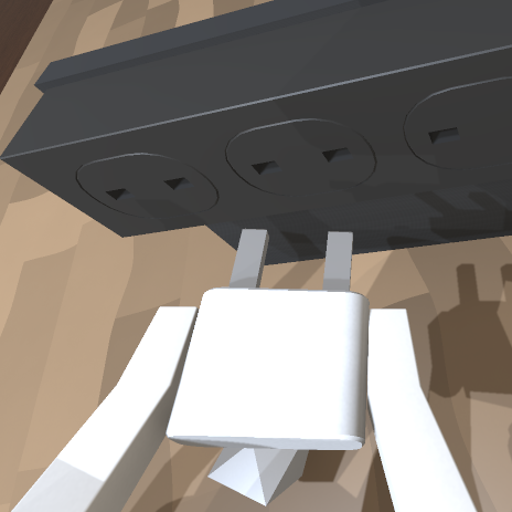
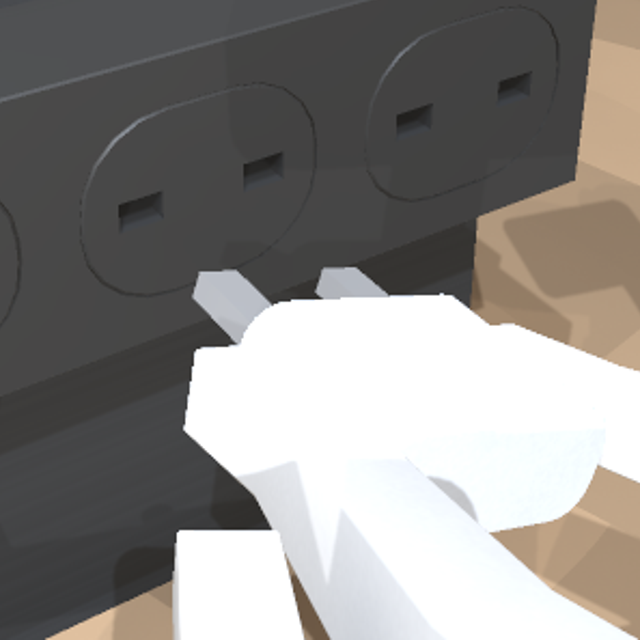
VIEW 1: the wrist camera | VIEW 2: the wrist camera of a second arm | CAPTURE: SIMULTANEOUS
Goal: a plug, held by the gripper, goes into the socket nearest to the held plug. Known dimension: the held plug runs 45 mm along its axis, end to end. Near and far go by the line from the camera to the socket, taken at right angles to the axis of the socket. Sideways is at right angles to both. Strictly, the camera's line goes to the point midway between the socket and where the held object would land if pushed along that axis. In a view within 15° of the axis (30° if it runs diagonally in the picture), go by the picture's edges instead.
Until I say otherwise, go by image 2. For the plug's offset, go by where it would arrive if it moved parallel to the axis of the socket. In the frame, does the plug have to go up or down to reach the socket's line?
It has to go up in the frame.
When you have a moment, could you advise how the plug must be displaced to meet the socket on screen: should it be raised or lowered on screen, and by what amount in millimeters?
Raised, 2.1 mm
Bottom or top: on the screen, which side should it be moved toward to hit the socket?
top
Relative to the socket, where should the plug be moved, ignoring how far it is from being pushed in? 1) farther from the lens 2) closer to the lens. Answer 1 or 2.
2
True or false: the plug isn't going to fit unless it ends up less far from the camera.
True
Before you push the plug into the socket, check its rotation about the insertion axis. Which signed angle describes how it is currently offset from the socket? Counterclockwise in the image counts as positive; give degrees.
-20°
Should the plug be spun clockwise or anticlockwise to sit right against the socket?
anticlockwise
